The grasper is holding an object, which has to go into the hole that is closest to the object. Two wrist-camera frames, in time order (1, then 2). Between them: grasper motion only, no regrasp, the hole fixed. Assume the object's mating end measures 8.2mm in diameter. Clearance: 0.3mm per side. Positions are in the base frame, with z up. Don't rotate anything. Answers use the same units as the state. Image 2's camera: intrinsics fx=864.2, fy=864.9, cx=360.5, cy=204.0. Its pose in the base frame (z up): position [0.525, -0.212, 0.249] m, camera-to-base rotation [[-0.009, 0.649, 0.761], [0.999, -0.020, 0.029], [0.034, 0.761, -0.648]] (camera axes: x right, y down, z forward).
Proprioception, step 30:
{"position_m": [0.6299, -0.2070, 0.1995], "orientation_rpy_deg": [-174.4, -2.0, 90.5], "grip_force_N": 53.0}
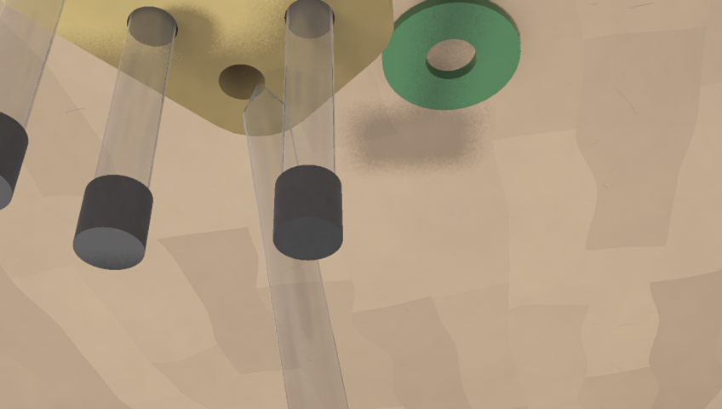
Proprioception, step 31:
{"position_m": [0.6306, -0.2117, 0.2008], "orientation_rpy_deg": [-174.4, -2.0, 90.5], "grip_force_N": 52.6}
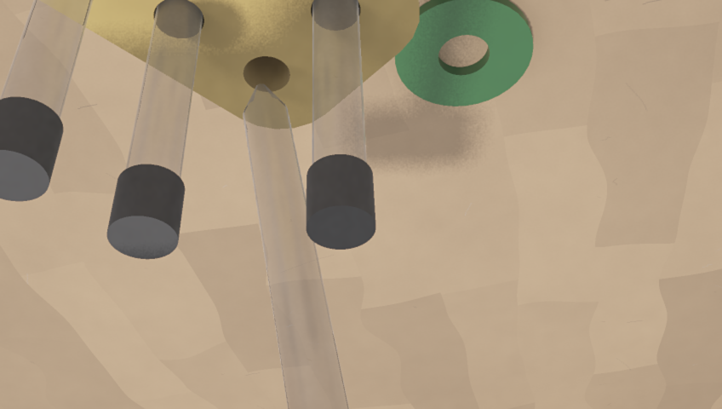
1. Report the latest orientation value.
[-174.4, -2.0, 90.5]
